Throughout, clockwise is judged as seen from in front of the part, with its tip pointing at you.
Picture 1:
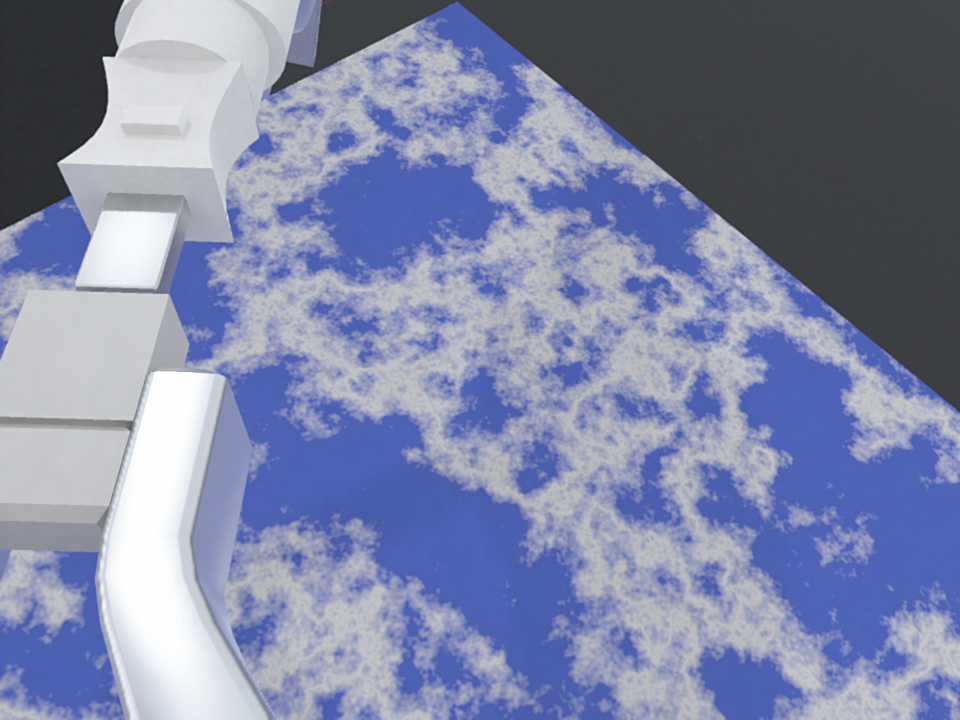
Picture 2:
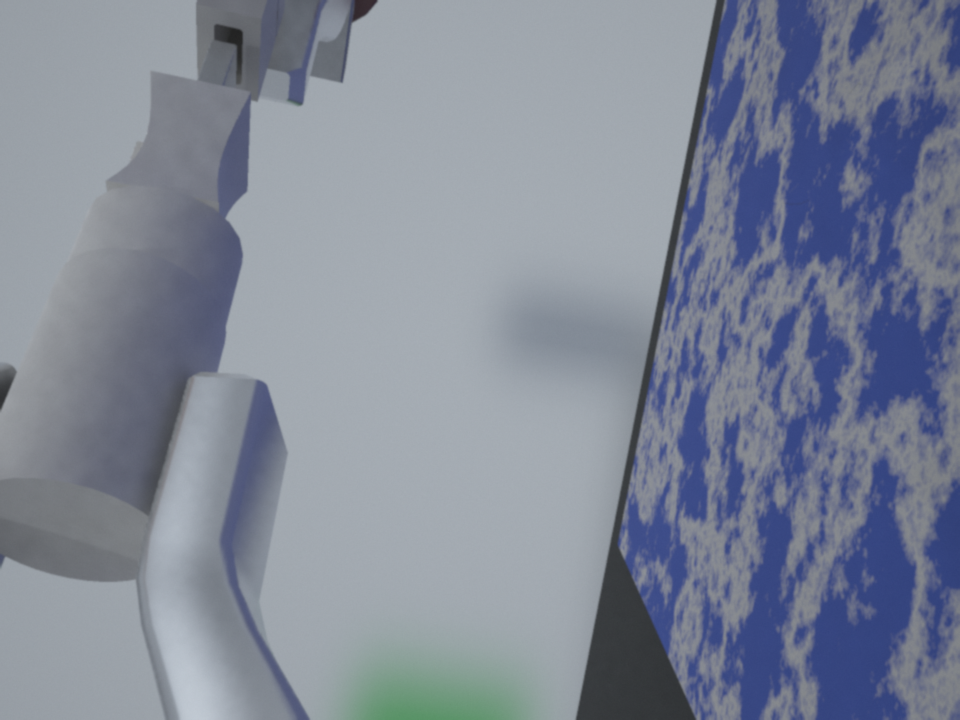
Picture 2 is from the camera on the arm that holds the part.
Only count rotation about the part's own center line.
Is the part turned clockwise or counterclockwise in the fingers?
counterclockwise
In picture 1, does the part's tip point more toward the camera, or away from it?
toward
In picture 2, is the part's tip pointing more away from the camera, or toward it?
away
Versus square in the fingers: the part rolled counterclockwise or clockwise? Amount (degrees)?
counterclockwise, 12.2 degrees
